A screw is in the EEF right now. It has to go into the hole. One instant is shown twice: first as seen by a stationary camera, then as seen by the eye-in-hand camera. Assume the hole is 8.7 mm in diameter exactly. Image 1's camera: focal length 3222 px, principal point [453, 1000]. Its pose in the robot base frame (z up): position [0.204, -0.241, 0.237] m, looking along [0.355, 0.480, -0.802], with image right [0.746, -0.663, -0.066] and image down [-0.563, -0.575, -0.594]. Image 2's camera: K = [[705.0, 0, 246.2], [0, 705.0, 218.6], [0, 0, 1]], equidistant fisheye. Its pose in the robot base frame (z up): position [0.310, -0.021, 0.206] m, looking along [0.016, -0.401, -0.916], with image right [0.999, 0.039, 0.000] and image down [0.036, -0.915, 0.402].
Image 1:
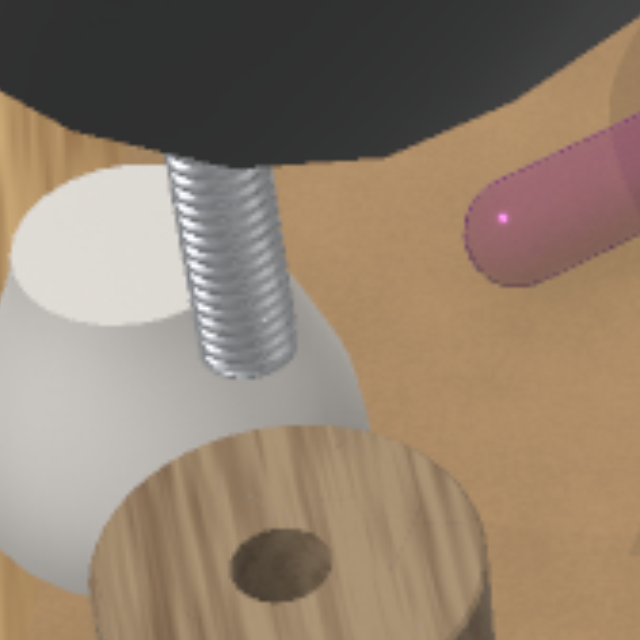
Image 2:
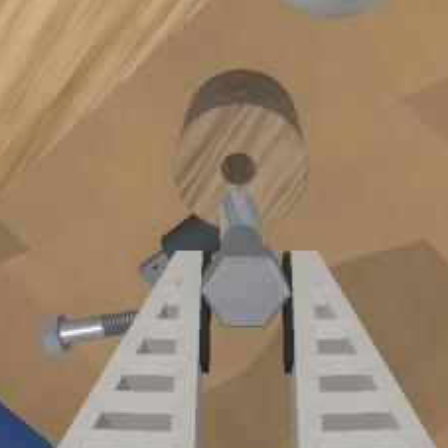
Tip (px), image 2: [237, 206]

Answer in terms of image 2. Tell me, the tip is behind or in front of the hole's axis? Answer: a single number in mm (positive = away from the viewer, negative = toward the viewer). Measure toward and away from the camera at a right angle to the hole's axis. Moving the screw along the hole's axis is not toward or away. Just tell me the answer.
0
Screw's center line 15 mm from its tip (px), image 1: [222, 187]
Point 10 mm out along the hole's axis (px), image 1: [267, 478]
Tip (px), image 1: [249, 350]
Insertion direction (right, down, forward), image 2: [0.00, -0.40, 0.92]
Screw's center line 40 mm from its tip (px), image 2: [245, 284]
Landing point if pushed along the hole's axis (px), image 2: [238, 169]
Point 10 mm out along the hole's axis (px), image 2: [237, 183]
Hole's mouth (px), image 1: [280, 565]
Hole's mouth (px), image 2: [238, 168]

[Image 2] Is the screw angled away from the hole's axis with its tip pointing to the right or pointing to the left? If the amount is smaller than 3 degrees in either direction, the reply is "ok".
ok

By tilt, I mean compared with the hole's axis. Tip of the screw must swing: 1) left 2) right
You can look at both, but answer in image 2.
2

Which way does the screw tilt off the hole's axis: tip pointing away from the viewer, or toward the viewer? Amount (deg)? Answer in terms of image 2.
Away, 4.3 degrees

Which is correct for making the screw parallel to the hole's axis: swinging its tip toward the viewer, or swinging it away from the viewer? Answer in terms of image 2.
Toward
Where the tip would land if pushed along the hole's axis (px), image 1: [282, 565]
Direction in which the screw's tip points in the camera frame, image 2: [-0.04, -0.33, 0.94]
